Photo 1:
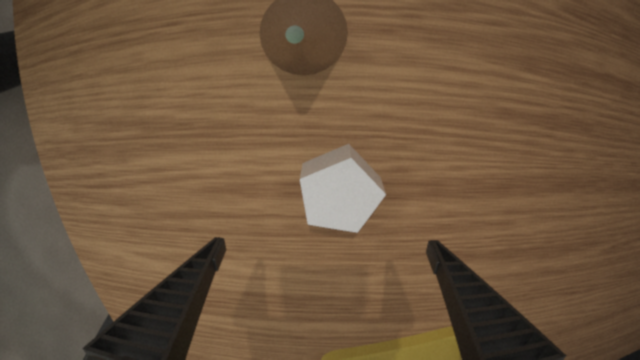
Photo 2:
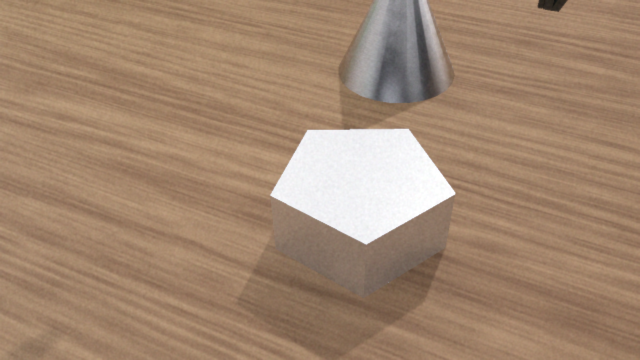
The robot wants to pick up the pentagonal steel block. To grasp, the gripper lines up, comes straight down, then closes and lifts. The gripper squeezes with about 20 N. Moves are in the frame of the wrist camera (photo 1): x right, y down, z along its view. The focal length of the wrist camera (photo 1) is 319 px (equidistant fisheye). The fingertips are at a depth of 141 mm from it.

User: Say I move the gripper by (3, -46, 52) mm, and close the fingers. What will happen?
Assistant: A finger catches its edge, and pushes it aside.

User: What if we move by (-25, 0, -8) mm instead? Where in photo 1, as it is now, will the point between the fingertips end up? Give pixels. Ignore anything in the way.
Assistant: (267, 250)

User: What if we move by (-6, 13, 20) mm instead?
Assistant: (314, 264)
